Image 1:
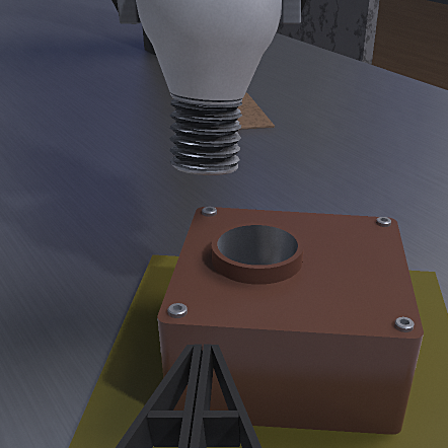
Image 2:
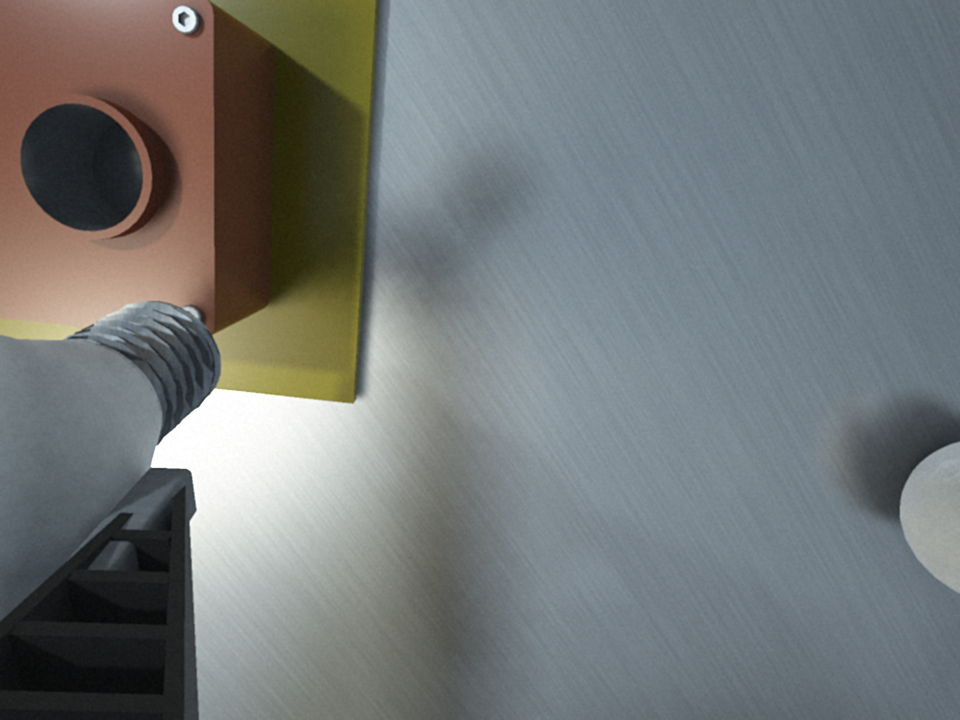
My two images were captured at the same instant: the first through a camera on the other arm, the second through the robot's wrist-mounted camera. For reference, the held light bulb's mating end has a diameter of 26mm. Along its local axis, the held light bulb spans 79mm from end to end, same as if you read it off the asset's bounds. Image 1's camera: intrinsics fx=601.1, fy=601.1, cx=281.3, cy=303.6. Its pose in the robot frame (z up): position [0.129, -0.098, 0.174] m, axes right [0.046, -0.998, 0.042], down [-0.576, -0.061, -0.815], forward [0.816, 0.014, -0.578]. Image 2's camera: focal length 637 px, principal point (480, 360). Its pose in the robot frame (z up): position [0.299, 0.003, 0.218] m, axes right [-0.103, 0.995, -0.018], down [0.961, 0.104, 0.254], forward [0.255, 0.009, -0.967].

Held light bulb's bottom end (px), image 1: (204, 166)
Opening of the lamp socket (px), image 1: (257, 244)
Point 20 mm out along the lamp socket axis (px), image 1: (259, 188)
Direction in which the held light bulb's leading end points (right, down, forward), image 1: [-0.09, 0.88, 0.47]
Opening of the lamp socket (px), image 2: (81, 168)
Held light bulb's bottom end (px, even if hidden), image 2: (166, 355)
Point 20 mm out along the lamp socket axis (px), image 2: (15, 165)
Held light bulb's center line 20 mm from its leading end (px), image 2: (110, 394)
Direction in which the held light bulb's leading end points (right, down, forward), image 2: [0.07, -0.37, 0.92]
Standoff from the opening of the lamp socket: 10.8 mm
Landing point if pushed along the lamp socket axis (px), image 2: (189, 343)
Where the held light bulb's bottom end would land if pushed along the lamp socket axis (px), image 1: (205, 192)

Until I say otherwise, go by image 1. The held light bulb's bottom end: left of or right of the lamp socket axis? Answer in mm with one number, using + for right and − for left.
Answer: -18.3

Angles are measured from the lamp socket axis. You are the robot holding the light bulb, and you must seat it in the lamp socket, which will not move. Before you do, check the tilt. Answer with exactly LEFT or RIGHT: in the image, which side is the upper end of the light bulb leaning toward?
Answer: RIGHT

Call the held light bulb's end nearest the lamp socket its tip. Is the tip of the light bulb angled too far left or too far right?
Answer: Too far left

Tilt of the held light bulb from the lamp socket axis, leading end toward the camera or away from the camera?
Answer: Toward

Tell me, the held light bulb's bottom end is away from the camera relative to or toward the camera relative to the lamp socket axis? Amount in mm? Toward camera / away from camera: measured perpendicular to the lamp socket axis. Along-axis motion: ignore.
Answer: 39.4 mm away

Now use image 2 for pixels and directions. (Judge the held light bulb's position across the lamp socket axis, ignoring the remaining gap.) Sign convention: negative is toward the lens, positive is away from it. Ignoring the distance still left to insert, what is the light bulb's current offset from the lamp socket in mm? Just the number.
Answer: -11.7

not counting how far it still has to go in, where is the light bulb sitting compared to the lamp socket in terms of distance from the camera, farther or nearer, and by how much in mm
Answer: nearer, 11.7 mm
